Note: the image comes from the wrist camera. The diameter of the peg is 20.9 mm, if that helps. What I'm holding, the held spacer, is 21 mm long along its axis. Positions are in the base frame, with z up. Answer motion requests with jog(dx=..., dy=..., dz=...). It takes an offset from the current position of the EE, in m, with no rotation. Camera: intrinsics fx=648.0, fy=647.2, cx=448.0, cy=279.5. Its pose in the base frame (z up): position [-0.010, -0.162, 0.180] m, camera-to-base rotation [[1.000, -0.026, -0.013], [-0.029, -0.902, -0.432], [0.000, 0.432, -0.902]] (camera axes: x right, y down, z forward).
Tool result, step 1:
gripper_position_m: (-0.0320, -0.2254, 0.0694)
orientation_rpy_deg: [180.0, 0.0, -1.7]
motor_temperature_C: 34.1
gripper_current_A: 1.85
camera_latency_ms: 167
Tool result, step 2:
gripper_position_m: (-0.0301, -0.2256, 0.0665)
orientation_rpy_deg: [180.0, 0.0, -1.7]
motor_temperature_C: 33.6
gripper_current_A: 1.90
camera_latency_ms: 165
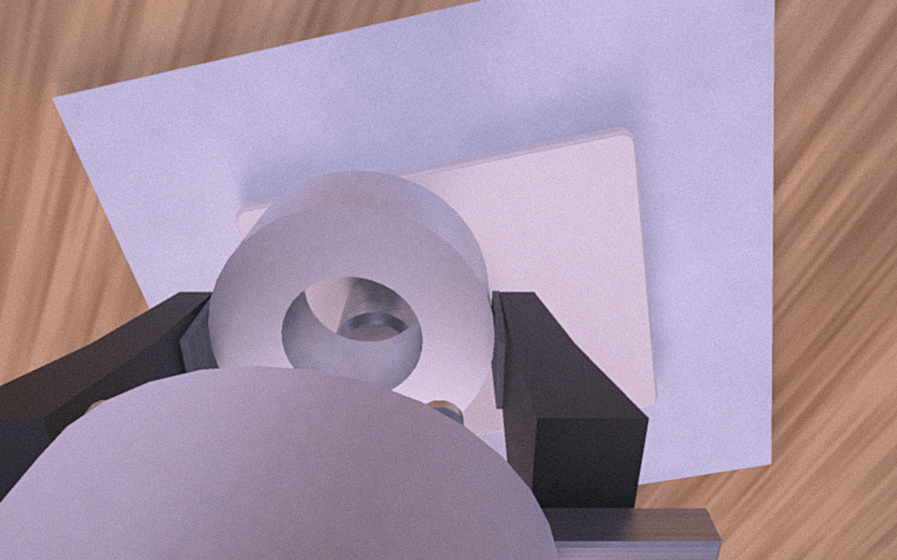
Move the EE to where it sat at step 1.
jog(dx=-0.0019, dy=0.0002, dz=0.0029)
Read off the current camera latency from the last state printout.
165 ms
